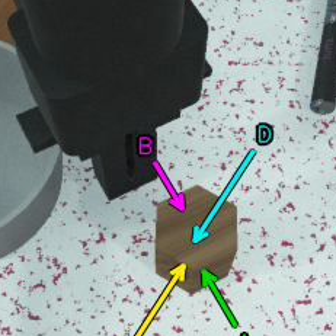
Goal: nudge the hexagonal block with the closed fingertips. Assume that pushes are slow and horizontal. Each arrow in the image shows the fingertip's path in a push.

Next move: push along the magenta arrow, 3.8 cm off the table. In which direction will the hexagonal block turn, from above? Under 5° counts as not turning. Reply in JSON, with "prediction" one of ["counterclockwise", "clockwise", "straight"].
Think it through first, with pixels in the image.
The push goes from (155, 163) to (182, 208).
In the image, it goes mostly down.
The center of mass is at (194, 241). Projected to the push's height, it's at (195, 230).
The push's line passes through the center of mass.
Pushing down, through the center of mass, slides it with almost no turn.
Answer: {"prediction": "straight"}
